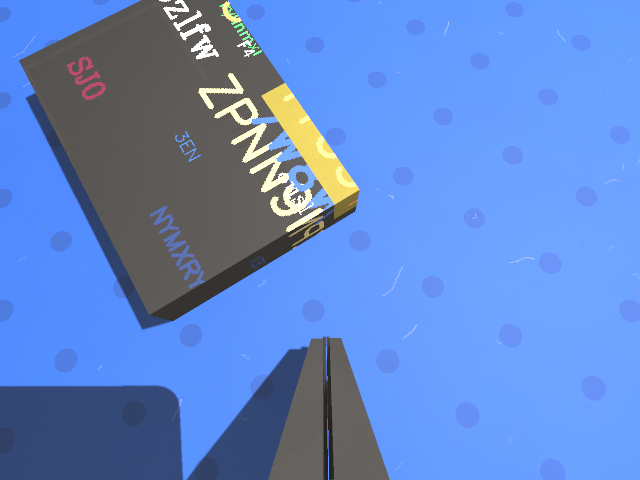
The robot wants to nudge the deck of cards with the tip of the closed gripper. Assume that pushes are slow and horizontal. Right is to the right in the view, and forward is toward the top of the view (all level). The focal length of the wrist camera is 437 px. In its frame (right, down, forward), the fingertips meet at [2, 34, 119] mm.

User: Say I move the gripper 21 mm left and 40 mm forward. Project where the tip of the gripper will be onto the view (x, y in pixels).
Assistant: [254, 224]

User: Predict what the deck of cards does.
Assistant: It slides along with almost no turn.
